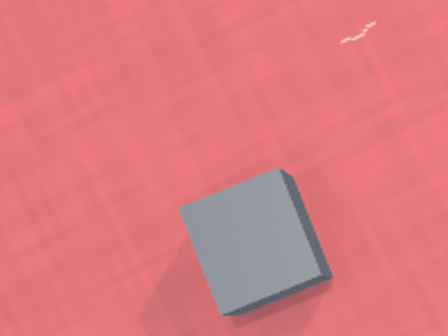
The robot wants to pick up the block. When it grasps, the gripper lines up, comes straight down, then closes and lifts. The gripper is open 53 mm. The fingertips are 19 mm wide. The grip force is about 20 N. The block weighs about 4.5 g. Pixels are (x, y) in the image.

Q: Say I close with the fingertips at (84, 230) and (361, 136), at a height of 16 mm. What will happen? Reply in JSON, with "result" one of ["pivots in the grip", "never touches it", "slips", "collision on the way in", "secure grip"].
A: {"result": "never touches it"}
